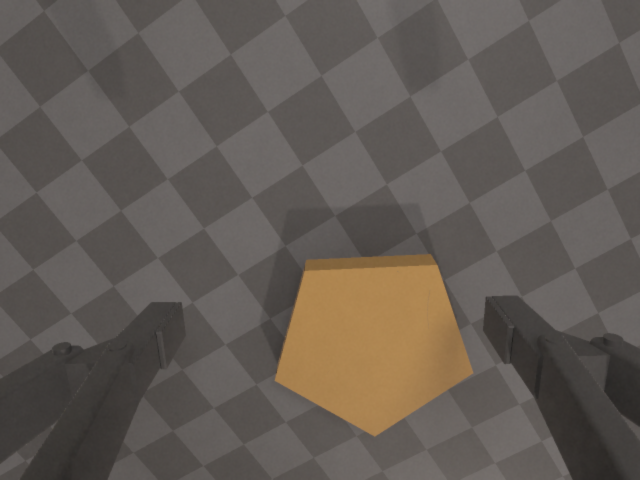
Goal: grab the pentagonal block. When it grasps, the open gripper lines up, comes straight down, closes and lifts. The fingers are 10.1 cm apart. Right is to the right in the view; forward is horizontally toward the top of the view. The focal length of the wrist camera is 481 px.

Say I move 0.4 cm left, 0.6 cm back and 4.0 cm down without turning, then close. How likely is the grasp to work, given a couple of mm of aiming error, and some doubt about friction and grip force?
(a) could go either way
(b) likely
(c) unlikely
a

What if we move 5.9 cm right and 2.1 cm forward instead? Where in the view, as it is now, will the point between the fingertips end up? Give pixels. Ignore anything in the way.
[516, 258]

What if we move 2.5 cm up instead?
[333, 354]

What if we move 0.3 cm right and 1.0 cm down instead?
[340, 303]

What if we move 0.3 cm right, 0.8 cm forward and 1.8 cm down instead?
[339, 274]

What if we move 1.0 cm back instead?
[332, 343]

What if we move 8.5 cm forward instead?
[335, 45]

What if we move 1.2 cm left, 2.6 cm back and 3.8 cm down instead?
[304, 329]
